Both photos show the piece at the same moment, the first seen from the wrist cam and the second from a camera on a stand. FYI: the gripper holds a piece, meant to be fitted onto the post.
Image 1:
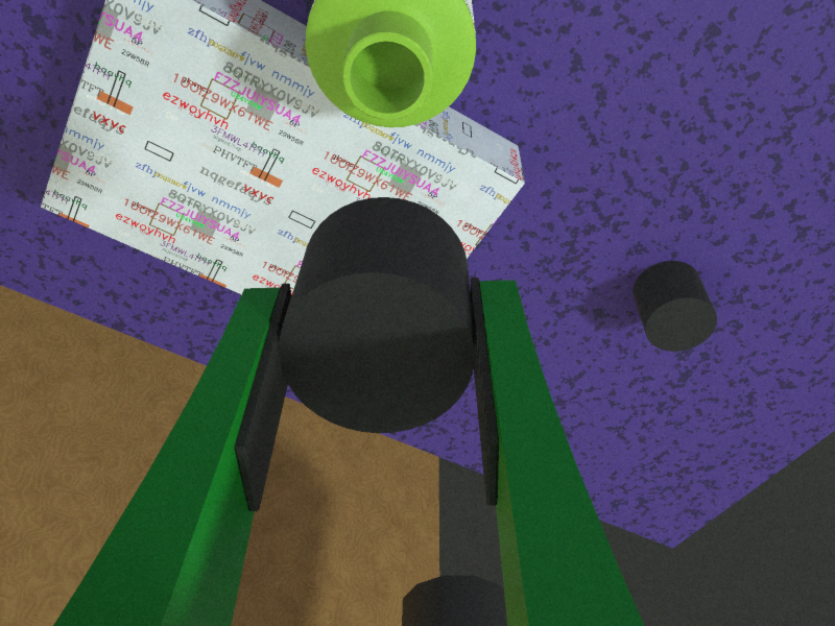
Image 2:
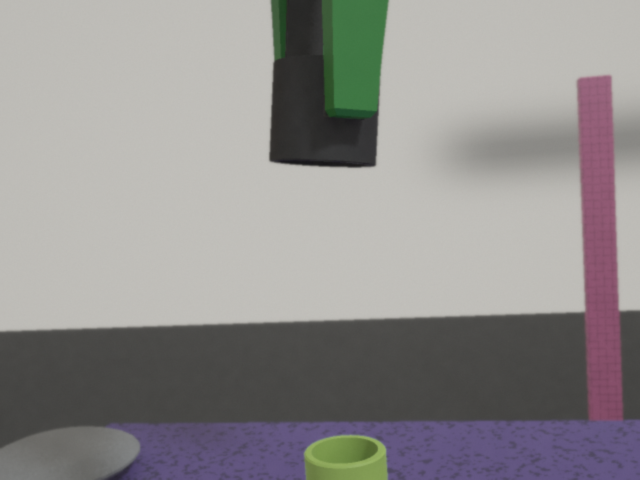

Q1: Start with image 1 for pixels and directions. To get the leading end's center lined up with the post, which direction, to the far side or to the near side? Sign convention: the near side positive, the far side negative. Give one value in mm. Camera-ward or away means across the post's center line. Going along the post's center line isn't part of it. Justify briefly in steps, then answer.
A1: Image 1: leading end at [385, 272], post at [387, 78]
Image 2: leading end at [322, 164], post at [344, 449]
Let g be the gap along the axis, d the offset away from image 1's camera, and s the offset to the right in image 1
s ≈ 3.8 mm
In image 1 it looks 33.8 mm out along the axis: 0.38 g + 0.92 d - 0.02 s = 33.8
In image 2 it looks 76.9 mm out along the axis: 0.93 g - 0.09 d - 0.36 s = 76.9
Solving: g = 84.4 mm, d = 2.0 mm
Answer: 2.0

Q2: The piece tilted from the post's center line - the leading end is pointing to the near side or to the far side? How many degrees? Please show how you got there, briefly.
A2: If it were straight, the piece would be seen about 36° from end-on
It's seen about 29° from end-on
Its tail end leans 36 - 29 = 7° to the near side, so its leading end points to the far side
Answer: 7° to the far side
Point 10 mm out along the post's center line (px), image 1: [385, 93]
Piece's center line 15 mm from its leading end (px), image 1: [381, 316]
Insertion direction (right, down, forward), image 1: [0.02, -0.63, 0.77]
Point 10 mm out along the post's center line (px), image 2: [342, 417]
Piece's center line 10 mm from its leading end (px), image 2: [324, 128]
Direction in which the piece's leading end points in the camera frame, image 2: [-0.05, 1.00, 0.05]
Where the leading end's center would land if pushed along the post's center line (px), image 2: [342, 455]
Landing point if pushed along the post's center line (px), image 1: [400, 85]
